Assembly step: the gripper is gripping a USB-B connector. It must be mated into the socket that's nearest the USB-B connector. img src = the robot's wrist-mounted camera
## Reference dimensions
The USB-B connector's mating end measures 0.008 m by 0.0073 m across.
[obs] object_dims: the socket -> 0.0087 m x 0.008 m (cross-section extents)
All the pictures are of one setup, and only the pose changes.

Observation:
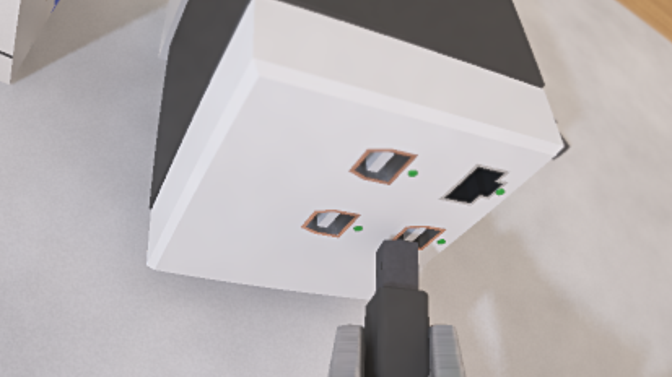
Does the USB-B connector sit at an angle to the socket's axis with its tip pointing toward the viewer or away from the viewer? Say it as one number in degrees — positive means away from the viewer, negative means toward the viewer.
0.8

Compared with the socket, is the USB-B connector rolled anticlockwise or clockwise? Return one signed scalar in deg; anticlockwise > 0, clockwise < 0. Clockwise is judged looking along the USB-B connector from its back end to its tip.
13.3

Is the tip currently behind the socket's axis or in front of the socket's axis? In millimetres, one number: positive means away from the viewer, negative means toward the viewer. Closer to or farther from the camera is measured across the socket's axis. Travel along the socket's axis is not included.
-3.5
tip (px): [395, 247]
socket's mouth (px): [416, 237]
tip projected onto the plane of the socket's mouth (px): [393, 233]
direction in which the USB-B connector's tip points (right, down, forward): [0.00, -0.77, 0.64]

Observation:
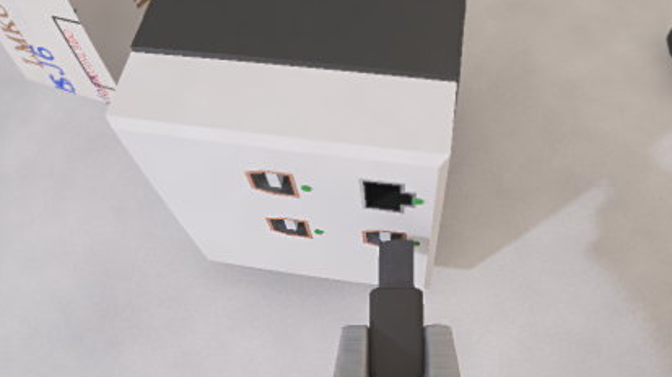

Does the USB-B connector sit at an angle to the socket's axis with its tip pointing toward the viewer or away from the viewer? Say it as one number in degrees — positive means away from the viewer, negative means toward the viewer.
6.9

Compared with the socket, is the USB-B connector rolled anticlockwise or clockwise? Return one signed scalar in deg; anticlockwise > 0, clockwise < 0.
0.0

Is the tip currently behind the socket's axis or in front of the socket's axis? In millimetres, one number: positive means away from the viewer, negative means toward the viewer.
-1.8
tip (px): [396, 247]
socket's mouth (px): [384, 239]
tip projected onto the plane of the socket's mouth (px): [397, 238]
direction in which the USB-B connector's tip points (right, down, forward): [0.00, -0.77, 0.64]

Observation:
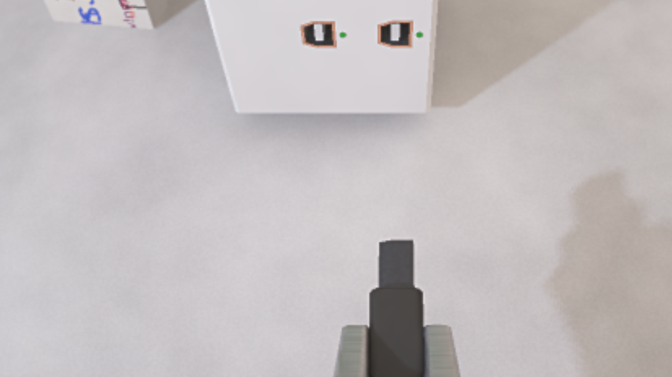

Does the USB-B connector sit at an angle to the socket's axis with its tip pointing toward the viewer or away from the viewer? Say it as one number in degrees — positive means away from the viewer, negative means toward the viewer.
0.0

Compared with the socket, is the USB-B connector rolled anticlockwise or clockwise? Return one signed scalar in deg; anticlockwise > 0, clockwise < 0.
0.0

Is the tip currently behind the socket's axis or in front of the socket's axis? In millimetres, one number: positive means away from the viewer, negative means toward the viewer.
0.0
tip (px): [396, 247]
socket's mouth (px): [395, 34]
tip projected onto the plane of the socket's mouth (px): [395, 34]
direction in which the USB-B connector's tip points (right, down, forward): [0.00, -0.77, 0.64]

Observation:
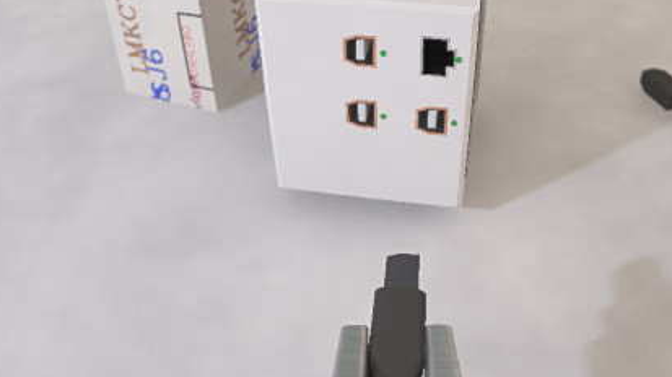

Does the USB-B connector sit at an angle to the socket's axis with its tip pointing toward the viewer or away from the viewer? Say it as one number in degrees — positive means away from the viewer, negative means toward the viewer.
3.2

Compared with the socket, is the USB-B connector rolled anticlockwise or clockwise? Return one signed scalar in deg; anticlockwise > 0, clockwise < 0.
-1.5

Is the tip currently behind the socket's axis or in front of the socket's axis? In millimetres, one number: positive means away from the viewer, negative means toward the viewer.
-4.1
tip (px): [402, 265]
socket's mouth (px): [431, 120]
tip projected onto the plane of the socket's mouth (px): [432, 109]
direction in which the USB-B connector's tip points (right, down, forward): [0.06, -0.54, 0.84]

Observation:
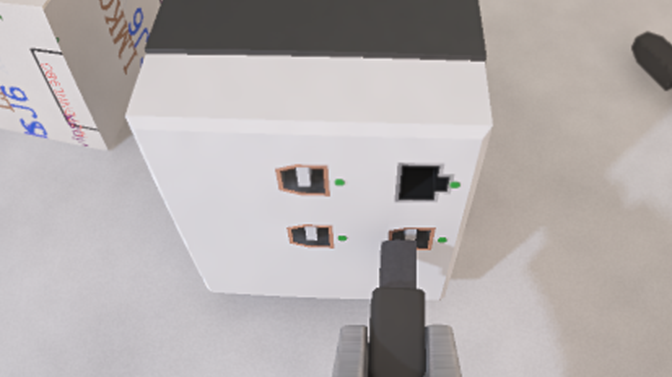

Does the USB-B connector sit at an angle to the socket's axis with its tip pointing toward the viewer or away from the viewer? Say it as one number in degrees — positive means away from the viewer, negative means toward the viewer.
-0.1

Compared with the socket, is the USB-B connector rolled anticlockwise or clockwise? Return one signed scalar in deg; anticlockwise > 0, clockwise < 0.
-2.0

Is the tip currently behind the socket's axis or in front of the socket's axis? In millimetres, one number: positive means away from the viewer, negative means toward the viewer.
1.2
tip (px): [397, 247]
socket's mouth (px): [410, 238]
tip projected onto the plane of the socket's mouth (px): [397, 241]
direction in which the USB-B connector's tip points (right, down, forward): [0.01, -0.77, 0.64]

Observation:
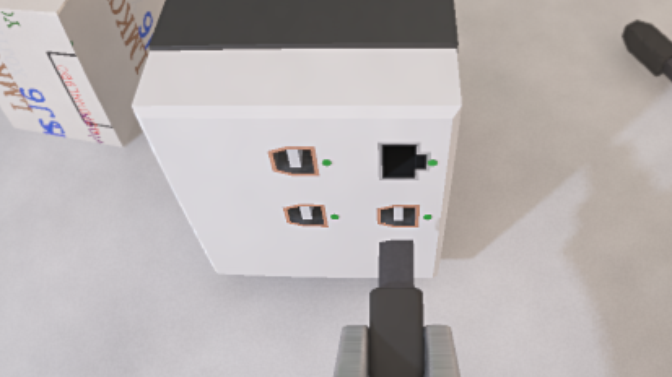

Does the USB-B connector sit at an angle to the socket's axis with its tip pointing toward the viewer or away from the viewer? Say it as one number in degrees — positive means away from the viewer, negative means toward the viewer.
0.0

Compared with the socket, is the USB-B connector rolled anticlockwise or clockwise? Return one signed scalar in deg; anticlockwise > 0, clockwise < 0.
0.0

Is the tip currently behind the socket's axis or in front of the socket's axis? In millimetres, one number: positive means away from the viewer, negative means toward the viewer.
-5.1
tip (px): [396, 247]
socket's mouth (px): [398, 216]
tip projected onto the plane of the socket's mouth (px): [395, 205]
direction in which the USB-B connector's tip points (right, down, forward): [0.00, -0.77, 0.64]

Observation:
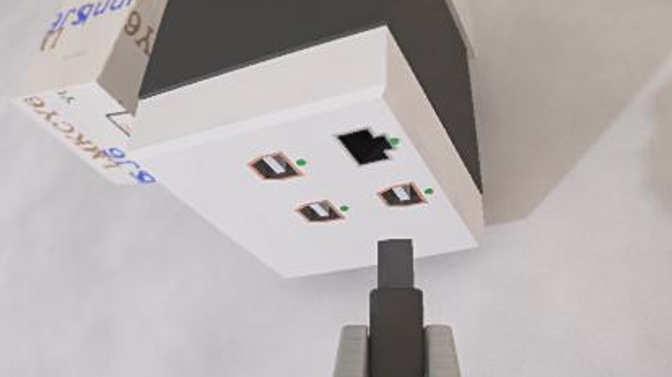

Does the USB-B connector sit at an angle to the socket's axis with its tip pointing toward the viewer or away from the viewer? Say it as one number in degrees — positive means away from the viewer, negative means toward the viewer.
0.0

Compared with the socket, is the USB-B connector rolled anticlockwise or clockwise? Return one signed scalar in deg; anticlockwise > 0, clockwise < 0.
-22.9

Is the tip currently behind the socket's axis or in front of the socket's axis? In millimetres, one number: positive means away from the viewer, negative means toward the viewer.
-5.5
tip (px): [394, 246]
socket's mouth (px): [401, 196]
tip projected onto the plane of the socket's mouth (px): [393, 184]
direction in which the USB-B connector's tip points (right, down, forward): [-0.01, -0.79, 0.61]

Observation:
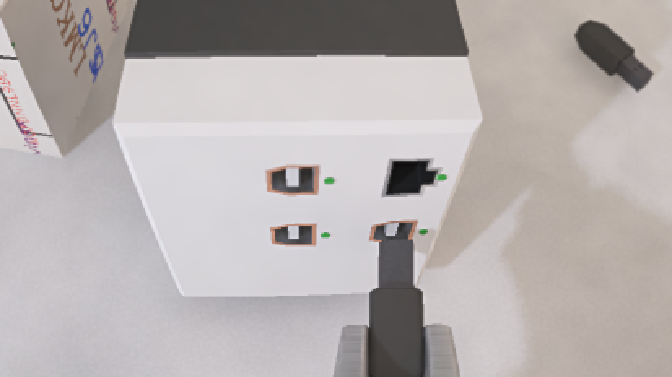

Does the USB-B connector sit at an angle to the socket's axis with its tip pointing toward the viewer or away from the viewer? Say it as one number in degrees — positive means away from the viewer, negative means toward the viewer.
1.6

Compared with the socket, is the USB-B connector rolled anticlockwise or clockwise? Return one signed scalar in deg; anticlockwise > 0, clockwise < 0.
6.9

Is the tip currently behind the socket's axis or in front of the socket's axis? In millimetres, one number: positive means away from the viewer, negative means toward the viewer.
0.1
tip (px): [396, 247]
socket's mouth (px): [392, 232]
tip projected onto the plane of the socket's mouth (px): [394, 232]
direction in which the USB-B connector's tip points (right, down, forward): [0.00, -0.77, 0.64]
